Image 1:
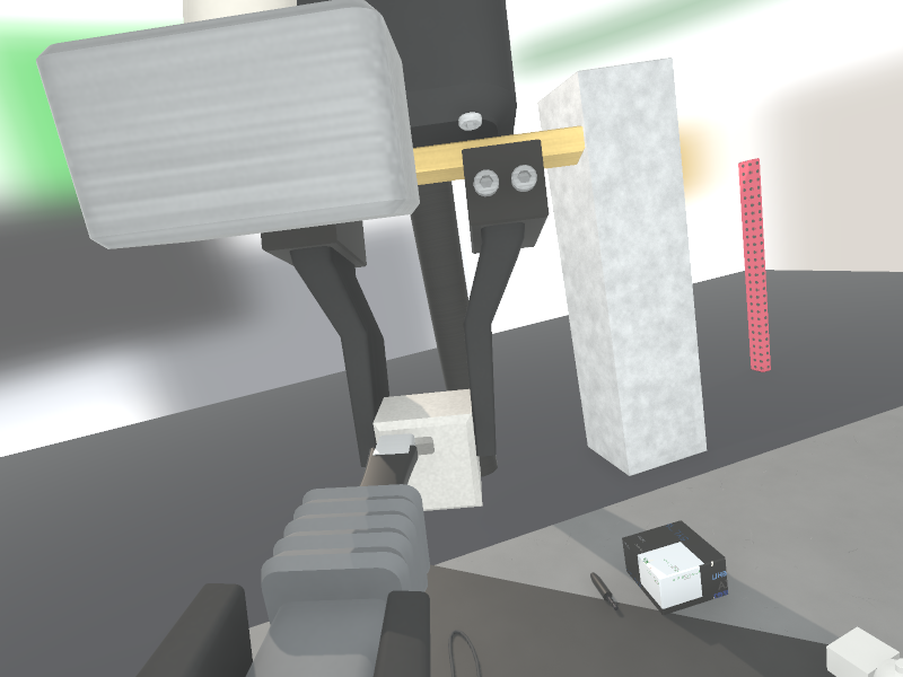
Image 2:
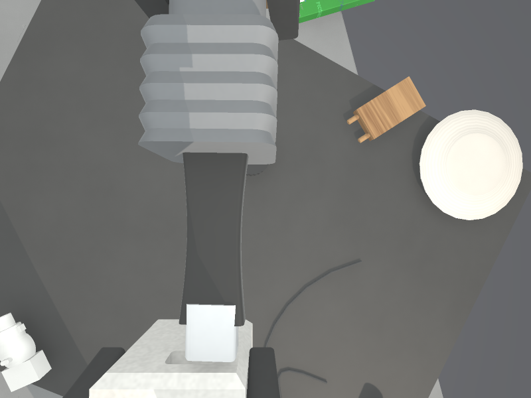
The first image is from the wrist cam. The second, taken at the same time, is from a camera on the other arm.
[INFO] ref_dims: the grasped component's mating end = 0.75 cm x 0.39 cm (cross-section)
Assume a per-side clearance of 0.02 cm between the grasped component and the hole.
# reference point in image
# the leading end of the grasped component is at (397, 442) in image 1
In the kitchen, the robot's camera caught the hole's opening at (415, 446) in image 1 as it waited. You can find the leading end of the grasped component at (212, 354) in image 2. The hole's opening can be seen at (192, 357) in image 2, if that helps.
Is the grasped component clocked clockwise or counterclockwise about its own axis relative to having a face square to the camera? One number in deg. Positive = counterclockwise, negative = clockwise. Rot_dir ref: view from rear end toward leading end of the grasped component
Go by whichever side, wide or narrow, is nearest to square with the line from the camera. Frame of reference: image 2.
-11
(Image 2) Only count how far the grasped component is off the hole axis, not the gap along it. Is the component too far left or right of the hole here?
right
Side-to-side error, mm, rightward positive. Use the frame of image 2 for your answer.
2.9 mm
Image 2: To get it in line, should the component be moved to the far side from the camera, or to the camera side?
To the far side from the camera, 2.8 mm.
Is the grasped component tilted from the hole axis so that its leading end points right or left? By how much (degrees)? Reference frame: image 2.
left, 1°
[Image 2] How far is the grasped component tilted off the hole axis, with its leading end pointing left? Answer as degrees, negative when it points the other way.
1
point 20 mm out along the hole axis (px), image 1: (404, 500)
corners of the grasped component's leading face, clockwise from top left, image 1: (379, 435), (414, 433), (416, 449), (381, 451)
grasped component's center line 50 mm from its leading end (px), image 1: (329, 646)
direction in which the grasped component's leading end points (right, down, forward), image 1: [0.05, -0.28, 0.96]
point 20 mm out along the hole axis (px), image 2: (193, 231)
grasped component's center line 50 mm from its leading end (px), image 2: (218, 28)
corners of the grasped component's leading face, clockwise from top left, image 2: (191, 347), (238, 349), (235, 362), (183, 361)
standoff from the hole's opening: 1.4 mm
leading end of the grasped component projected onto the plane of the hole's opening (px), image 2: (212, 364)
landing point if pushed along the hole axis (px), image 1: (398, 439)
